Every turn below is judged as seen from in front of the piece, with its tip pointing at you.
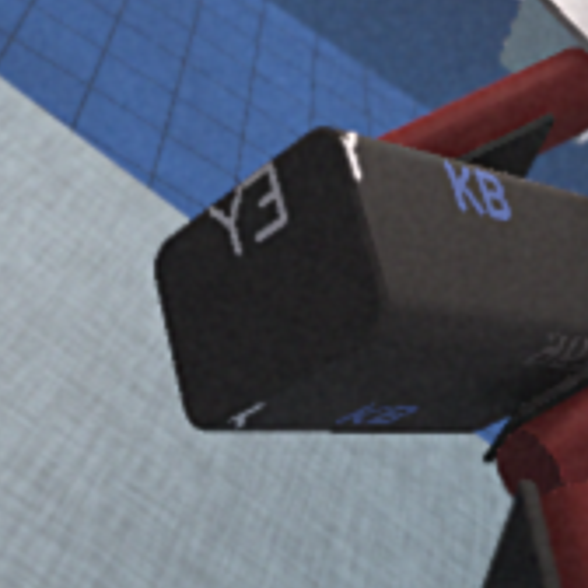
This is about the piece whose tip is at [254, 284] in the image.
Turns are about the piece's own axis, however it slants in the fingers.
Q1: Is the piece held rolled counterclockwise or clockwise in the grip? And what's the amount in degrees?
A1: Clockwise, 16 degrees
